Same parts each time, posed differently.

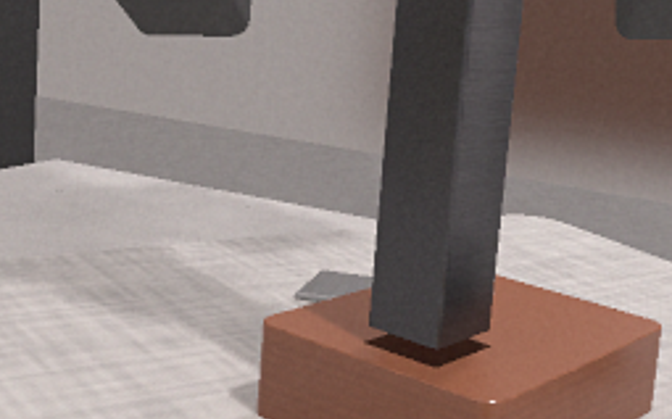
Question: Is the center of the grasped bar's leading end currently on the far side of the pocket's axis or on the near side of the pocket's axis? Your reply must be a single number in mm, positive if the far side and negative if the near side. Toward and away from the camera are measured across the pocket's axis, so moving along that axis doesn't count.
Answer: 0.0
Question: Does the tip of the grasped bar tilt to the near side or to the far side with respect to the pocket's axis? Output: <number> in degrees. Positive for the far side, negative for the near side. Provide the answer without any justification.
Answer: 0
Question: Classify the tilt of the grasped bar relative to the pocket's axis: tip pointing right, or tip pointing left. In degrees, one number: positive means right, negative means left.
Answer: 0
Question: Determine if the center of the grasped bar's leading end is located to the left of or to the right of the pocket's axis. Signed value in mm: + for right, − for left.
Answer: 0.0
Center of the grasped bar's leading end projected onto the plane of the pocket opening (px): (428, 344)

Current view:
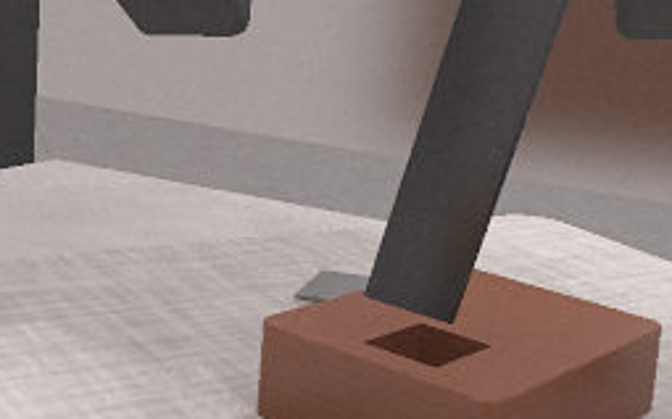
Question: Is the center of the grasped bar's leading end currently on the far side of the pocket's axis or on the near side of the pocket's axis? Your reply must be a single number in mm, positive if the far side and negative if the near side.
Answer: -2.6
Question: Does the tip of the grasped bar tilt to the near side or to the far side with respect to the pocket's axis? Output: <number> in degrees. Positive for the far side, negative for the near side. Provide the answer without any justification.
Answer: +10
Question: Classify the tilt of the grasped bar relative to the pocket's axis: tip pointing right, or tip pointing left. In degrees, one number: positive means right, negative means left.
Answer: -12
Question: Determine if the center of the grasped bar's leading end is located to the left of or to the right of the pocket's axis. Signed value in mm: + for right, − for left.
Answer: -4.2
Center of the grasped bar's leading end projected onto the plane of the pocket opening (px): (408, 346)

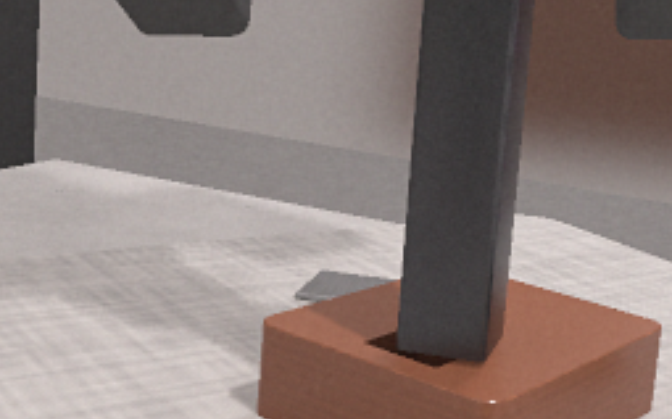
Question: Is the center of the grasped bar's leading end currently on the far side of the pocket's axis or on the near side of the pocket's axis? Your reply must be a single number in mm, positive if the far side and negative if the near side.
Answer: -1.1
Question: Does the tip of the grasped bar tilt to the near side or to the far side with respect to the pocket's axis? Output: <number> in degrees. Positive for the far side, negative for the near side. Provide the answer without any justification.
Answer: +1
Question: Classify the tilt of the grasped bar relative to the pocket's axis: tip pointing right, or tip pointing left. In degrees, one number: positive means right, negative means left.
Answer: +1
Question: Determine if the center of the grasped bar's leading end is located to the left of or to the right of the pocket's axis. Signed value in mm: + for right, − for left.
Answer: +4.9
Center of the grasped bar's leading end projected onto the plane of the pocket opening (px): (450, 347)

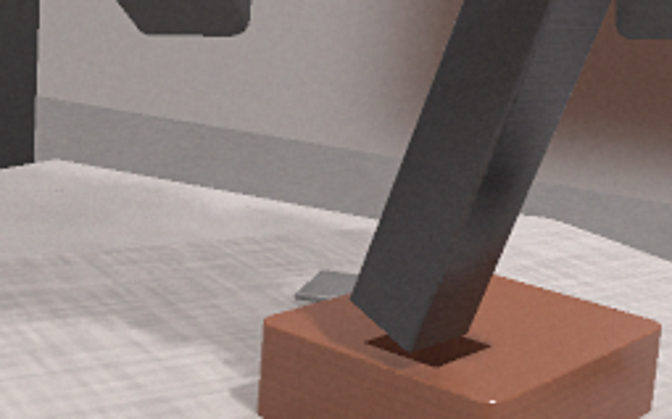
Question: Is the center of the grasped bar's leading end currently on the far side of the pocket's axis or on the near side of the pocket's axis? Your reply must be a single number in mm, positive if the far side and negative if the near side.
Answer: -5.4
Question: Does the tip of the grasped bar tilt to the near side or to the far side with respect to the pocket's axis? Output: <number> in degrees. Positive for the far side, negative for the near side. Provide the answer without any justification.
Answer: +14
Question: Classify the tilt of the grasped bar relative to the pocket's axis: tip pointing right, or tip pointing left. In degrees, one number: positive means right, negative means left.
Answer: -15
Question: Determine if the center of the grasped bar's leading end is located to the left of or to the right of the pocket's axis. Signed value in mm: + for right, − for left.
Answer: -4.6
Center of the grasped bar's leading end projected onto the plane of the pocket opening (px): (406, 351)

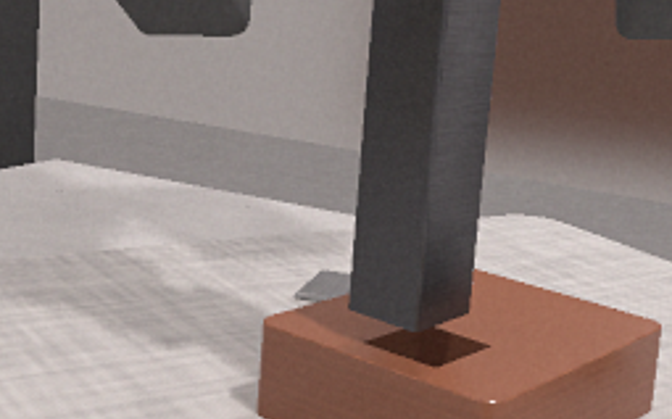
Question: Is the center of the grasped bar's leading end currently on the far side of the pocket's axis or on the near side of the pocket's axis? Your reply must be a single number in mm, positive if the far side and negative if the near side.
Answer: +1.8
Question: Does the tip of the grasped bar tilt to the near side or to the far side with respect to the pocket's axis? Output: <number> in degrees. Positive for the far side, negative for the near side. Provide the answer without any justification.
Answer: +1
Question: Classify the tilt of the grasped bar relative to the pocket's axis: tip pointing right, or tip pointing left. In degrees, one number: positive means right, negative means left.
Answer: 0
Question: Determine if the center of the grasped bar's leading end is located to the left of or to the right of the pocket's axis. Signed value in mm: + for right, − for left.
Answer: -4.8
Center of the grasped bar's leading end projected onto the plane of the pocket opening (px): (406, 339)

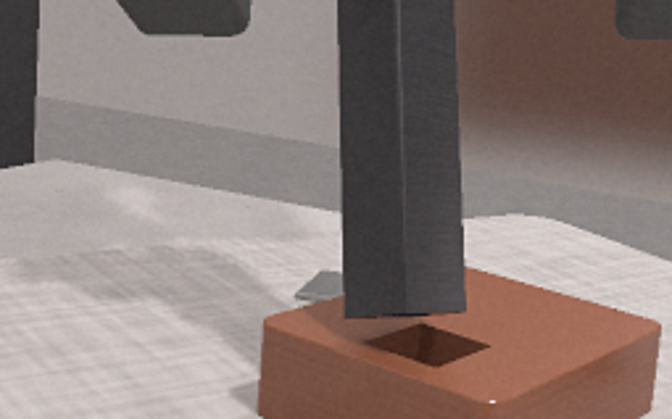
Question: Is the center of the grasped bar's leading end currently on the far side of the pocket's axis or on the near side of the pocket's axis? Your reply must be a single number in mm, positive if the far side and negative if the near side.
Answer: +0.5
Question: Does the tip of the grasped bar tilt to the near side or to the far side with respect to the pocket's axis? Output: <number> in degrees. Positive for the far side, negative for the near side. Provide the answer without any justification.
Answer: -20
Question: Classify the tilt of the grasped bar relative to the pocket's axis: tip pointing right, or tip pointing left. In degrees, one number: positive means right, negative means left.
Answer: +7
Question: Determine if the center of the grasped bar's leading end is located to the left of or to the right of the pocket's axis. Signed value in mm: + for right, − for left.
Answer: -5.5
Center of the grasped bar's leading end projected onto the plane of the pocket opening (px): (403, 341)
